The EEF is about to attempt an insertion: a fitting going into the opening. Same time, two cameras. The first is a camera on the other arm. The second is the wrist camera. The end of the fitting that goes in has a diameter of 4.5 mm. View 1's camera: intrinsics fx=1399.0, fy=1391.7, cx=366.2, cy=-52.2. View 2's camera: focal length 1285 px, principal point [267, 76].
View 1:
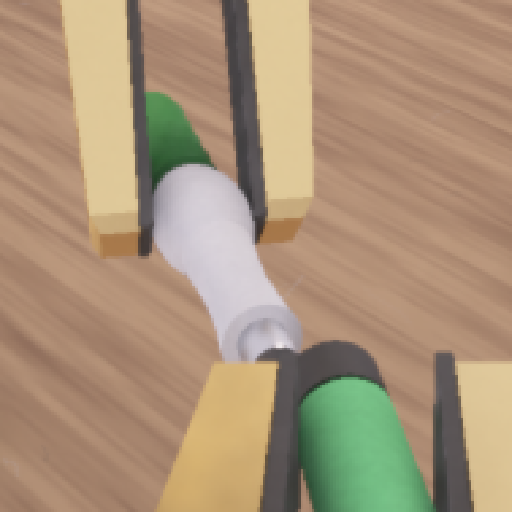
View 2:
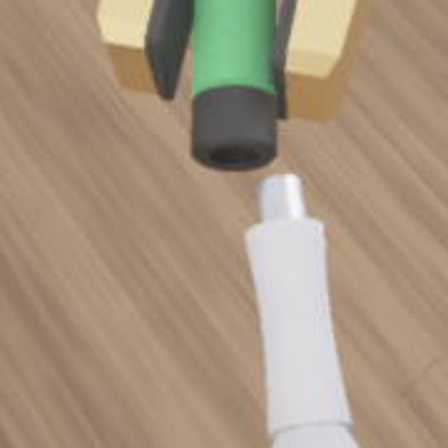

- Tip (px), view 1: [276, 369]
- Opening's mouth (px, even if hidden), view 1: [330, 382]
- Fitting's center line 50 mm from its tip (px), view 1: [166, 153]
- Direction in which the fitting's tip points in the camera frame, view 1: [0.31, 0.22, -0.92]
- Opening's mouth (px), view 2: [234, 157]
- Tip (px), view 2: [277, 183]
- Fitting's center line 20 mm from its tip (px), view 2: [306, 402]
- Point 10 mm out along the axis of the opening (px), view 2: [233, 261]
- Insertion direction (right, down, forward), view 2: [0.00, -0.90, 0.43]
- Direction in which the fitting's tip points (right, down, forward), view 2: [-0.12, -0.90, 0.43]
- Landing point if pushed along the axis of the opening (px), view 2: [277, 156]
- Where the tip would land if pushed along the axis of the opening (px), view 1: [280, 386]
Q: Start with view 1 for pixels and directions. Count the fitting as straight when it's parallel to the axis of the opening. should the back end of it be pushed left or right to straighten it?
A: right
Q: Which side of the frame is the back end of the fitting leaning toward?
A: Left
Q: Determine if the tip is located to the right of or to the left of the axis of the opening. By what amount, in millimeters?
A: Left, 4 mm
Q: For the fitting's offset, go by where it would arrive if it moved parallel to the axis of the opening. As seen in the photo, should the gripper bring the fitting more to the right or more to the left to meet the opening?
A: It should bring it more to the right.
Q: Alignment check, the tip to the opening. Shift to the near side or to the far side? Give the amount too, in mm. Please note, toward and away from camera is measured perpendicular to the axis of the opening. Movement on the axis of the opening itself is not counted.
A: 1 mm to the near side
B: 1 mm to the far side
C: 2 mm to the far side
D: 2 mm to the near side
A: B
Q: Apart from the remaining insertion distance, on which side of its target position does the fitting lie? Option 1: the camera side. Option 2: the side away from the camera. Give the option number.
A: 1
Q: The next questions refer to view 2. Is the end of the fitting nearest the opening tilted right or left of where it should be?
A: left
